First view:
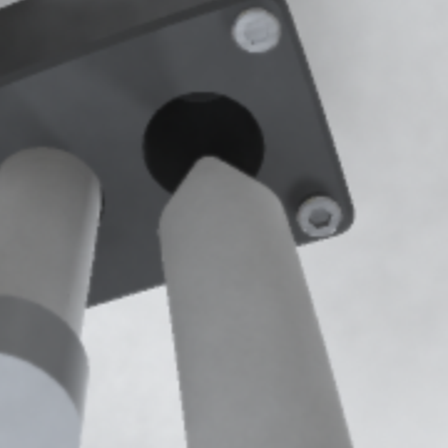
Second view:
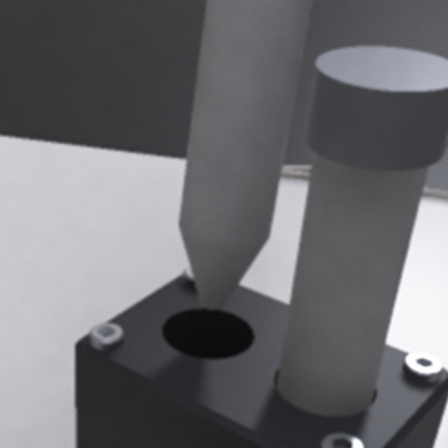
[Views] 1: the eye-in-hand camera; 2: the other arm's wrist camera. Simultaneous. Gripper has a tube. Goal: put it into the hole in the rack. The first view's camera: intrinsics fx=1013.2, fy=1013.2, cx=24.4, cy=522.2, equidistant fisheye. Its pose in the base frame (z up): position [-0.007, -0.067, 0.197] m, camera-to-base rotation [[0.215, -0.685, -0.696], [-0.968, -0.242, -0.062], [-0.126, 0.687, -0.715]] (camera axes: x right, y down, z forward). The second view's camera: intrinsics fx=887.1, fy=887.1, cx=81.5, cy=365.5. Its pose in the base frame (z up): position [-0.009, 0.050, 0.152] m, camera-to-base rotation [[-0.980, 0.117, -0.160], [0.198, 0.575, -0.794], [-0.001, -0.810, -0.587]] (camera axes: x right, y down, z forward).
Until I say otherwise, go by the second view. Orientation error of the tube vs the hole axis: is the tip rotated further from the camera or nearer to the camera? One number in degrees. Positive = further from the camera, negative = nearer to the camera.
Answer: -9
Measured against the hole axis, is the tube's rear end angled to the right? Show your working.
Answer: Tip at (212, 305)
50 mm back along its center line: (254, 31)
If it were straight, that would be at (239, 40)
The difference has a component of 14.7 px to the right
At about 6.17 px/mm, that's 14.7 / 6.17 = 2.4 mm
Its rear end leans asin(2.4 / 50) = 3° that way, so its tip points to the left
So: yes
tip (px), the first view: (208, 169)
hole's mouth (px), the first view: (203, 148)
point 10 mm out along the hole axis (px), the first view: (205, 175)
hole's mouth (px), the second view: (208, 332)
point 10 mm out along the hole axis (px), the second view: (212, 288)
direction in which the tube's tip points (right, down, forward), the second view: [-0.07, 0.89, 0.46]
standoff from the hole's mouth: 5.7 mm
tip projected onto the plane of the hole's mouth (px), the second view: (209, 330)
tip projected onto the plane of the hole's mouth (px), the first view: (207, 153)
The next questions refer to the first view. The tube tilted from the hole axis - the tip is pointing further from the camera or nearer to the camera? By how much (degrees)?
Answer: 8° nearer
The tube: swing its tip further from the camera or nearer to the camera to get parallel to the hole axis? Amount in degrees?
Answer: 8° further
